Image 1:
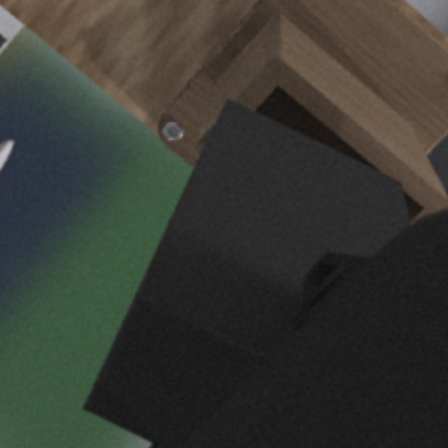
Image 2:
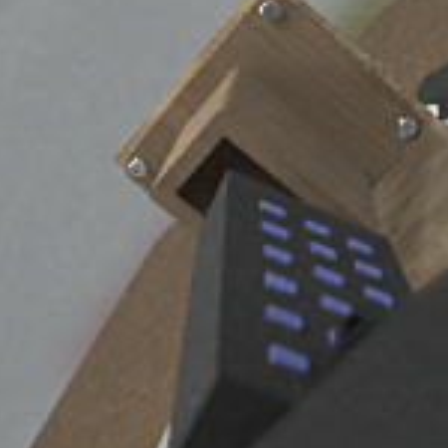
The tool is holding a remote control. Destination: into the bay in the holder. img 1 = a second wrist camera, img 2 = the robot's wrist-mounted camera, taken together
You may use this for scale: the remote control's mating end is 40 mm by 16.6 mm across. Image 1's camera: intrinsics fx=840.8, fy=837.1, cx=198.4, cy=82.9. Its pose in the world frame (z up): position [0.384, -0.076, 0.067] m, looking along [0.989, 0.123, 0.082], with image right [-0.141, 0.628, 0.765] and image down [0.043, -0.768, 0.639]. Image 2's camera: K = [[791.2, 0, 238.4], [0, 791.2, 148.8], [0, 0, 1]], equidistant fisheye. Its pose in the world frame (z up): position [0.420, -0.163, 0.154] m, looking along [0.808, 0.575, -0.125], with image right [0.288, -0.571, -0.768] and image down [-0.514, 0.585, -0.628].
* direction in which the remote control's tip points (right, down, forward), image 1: [0.15, -0.25, 0.96]
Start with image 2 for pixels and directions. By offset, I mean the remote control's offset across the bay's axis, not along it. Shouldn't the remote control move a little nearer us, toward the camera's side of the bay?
Yes
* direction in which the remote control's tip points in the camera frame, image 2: [0.00, -0.26, 0.97]
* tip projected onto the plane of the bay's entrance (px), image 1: [296, 167]
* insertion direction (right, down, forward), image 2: [0.06, -0.27, 0.96]
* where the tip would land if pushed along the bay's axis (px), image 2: [293, 230]
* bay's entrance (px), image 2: [268, 221]
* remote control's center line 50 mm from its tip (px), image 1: [283, 284]
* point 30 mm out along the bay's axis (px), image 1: [330, 234]
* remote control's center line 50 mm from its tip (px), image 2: [311, 340]
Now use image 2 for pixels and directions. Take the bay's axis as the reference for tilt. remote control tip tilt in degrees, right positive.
-3
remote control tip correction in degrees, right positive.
3
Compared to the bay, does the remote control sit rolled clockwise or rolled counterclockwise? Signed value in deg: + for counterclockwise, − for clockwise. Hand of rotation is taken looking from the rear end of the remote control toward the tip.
15
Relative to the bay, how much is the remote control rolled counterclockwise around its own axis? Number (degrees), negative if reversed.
15
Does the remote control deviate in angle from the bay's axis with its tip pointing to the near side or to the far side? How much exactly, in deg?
far side, 1 degree
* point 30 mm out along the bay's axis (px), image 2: [264, 275]
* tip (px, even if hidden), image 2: [293, 234]
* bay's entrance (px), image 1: [323, 177]
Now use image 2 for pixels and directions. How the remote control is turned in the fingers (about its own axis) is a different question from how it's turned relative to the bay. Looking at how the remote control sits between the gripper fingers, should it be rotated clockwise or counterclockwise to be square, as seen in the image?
Clockwise
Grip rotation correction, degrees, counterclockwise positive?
-15°
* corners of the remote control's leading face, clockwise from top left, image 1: [229, 101], [397, 182], [362, 241], [199, 162]
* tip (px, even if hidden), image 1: [296, 172]
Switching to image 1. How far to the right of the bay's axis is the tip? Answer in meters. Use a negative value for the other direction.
-0.0055
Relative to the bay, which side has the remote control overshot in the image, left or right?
Left
